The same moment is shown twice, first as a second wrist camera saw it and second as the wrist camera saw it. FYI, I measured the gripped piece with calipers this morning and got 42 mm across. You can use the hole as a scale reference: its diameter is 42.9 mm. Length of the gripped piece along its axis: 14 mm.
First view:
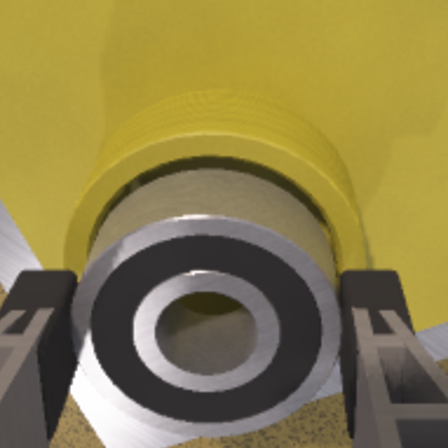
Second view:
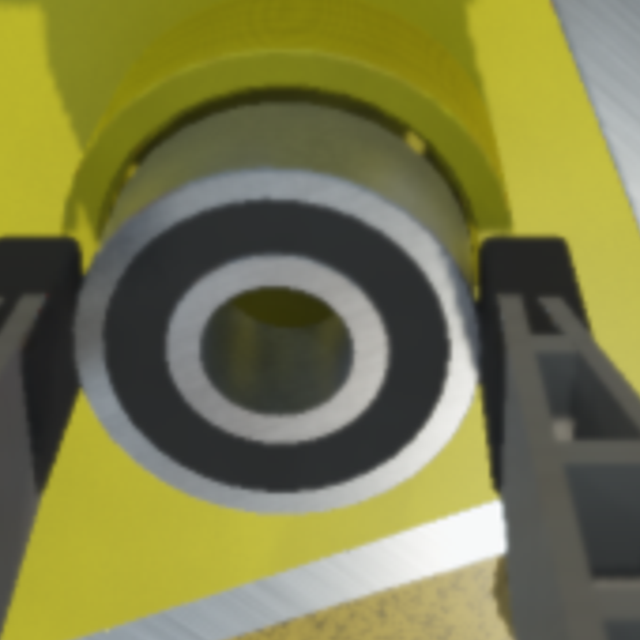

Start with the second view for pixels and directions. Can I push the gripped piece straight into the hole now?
Yes. It's lined up and straight, so push it straight in.
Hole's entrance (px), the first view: (214, 269)
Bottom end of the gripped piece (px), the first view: (212, 277)
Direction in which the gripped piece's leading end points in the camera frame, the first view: [-0.01, -0.34, 0.94]
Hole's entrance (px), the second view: (287, 260)
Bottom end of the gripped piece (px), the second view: (288, 269)
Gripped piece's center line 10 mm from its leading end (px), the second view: (280, 325)
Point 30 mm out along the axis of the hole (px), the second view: (263, 452)
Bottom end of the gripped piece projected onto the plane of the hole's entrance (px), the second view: (290, 259)
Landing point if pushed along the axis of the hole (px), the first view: (213, 270)
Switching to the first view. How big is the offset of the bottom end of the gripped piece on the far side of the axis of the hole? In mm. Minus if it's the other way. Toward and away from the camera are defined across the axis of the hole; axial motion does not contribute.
0
